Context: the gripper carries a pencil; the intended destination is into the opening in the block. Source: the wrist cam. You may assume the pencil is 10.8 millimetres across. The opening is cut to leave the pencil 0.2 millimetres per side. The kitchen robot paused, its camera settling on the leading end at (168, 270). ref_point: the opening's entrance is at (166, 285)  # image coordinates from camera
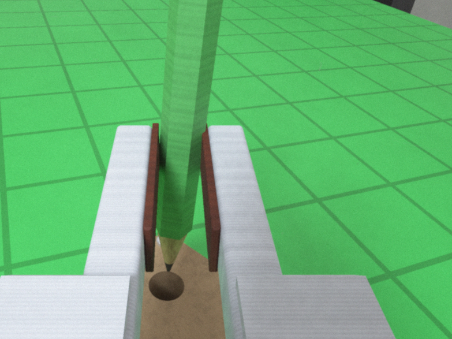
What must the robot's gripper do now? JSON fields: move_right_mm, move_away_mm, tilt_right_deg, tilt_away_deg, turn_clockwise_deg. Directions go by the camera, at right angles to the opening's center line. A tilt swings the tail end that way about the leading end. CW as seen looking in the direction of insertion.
{"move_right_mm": -0.1, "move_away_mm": 0.1, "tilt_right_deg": 0, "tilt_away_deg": 0, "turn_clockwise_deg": 0}

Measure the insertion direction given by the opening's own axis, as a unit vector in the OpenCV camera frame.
[-0.08, 0.84, 0.54]

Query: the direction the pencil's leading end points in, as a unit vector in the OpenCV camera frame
[-0.08, 0.84, 0.54]

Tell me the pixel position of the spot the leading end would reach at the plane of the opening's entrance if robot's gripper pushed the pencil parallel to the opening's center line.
(166, 285)

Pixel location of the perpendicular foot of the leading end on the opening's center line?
(168, 269)
